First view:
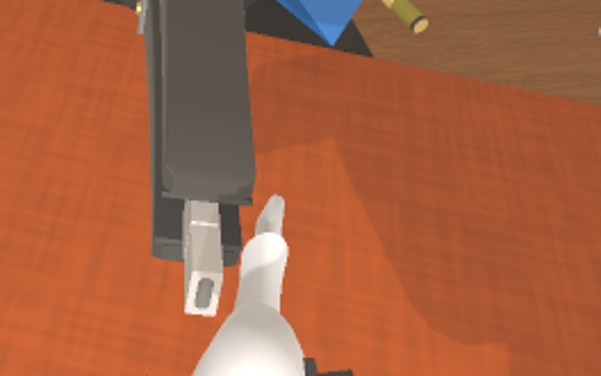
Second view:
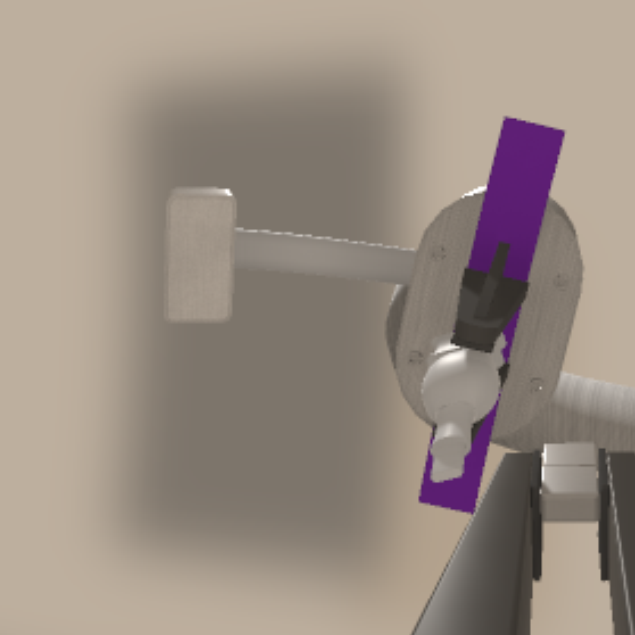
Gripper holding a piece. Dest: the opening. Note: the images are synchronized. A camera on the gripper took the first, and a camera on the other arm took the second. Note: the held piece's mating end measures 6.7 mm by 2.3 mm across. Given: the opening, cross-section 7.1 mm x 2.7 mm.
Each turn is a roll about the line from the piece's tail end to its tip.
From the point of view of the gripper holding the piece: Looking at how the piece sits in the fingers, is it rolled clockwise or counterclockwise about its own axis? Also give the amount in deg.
clockwise, 30 degrees
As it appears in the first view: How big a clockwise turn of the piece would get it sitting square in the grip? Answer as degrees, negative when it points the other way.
-30
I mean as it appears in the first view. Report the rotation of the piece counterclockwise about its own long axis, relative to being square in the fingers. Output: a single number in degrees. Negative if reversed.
-30
